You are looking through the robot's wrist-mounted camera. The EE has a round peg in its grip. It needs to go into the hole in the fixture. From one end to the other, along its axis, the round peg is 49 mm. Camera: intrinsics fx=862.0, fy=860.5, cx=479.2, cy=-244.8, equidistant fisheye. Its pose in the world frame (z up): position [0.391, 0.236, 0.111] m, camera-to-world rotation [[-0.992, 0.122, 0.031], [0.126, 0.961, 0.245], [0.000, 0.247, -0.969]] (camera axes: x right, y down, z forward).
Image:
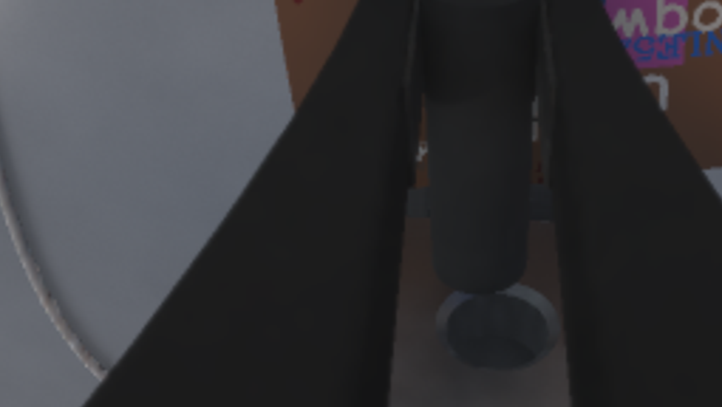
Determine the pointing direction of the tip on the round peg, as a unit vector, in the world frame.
[0.13, 0.99, 0.00]

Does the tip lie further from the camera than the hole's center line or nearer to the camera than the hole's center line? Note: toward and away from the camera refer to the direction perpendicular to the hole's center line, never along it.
Further

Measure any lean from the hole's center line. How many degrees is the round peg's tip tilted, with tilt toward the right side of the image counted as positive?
3°

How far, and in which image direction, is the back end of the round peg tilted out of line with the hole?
3° to the left

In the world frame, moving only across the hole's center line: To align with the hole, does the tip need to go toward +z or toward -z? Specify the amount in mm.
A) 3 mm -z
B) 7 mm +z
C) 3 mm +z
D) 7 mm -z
B

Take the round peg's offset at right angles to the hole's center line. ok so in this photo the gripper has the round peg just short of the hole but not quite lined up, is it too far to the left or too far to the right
too far to the left

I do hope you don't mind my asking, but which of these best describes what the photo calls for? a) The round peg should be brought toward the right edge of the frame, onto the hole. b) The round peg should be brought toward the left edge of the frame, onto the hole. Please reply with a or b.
a

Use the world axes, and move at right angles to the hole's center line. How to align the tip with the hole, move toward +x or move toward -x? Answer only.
-x

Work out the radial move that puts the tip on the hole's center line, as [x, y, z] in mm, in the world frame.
[-2.9, 0.5, 6.6]

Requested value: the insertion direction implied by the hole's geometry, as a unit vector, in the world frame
[0.17, 0.99, 0.00]

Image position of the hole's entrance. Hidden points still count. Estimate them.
(497,324)

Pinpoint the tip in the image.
(479,260)

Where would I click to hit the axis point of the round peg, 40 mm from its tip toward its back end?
(479,40)

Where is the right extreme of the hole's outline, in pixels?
(549,327)

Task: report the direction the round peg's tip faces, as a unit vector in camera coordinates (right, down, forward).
[0.00, 0.97, 0.25]

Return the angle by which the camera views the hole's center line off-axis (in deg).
38°

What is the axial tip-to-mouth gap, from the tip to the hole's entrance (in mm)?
7 mm

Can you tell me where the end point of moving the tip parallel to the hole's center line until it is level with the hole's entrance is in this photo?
(477,291)

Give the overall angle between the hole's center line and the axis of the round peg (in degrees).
3°
